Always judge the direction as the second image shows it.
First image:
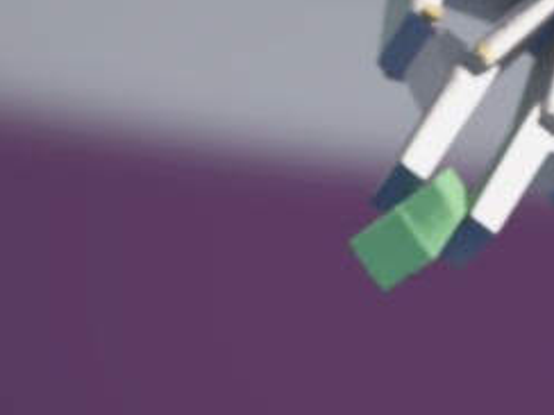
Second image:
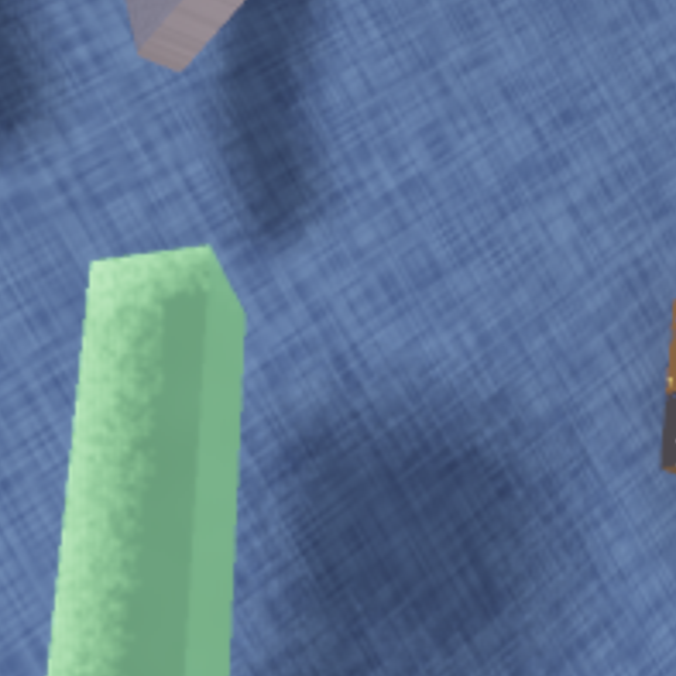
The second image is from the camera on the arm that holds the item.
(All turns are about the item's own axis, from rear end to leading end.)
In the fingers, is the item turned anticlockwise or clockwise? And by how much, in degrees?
17 degrees anticlockwise
